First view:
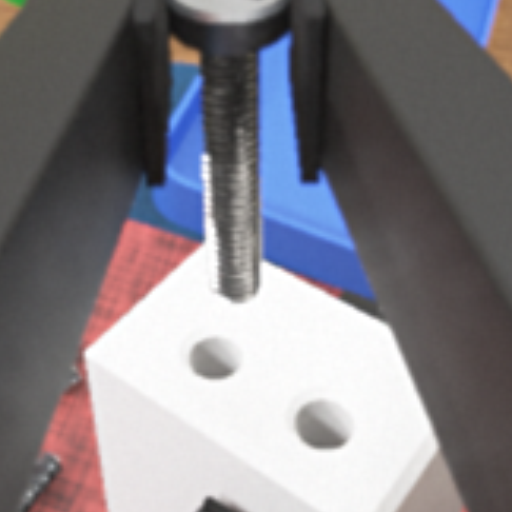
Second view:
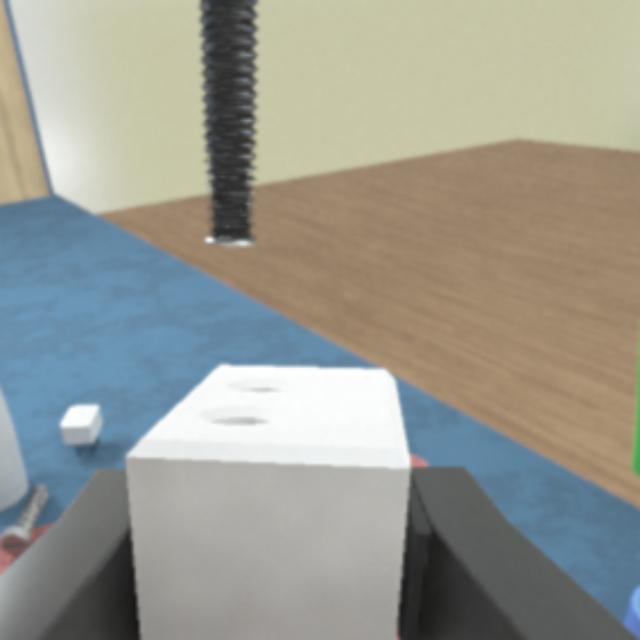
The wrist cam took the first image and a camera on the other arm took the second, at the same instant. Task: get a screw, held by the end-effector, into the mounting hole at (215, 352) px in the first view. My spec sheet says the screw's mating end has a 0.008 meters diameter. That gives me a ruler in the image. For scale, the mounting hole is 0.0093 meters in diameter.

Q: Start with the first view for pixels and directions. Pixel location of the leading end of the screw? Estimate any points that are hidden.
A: (235, 286)
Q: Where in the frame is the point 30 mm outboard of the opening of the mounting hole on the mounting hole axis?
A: (209, 213)
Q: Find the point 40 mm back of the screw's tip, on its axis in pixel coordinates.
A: (229, 54)
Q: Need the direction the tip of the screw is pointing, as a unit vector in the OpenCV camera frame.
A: [0.03, 0.85, 0.52]
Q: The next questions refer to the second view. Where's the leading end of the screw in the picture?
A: (231, 244)
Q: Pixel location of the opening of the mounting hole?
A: (261, 385)
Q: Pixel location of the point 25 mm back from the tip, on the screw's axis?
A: (229, 40)
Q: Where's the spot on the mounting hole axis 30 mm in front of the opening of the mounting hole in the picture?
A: (260, 187)
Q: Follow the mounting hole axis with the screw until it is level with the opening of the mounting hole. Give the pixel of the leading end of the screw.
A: (234, 393)
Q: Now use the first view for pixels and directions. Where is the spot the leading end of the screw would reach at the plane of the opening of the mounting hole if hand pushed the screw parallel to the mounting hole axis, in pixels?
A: (237, 387)
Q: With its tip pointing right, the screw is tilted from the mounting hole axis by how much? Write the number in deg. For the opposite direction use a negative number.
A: 0
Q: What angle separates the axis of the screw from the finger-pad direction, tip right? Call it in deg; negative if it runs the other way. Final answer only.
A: 0
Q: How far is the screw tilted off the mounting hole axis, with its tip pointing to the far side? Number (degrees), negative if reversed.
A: 0
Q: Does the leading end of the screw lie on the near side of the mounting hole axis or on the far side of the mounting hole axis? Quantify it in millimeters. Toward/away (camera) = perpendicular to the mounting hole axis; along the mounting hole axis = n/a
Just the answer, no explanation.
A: near side, 7 mm
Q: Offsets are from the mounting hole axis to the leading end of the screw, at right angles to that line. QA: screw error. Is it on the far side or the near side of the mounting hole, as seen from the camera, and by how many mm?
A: Near side, 7 mm
